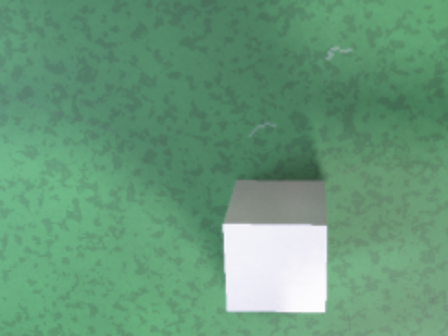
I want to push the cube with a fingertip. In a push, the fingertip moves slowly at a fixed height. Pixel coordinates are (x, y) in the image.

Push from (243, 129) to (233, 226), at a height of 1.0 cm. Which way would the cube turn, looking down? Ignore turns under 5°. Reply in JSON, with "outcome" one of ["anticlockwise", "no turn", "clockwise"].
{"outcome": "anticlockwise"}
